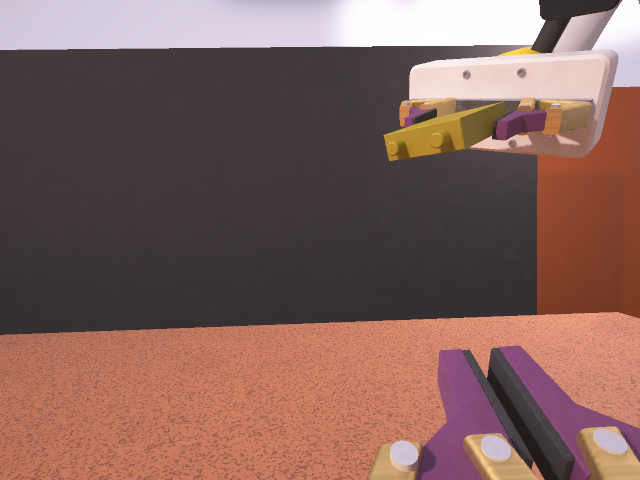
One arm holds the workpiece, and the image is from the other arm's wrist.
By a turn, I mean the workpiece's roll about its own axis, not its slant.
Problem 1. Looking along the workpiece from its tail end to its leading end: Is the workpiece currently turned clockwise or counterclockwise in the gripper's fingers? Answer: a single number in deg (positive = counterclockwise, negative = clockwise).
-14
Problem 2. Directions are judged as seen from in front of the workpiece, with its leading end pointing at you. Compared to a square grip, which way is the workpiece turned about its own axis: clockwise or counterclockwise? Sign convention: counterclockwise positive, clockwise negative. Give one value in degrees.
14
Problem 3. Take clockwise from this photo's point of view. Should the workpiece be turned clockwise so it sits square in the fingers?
Yes
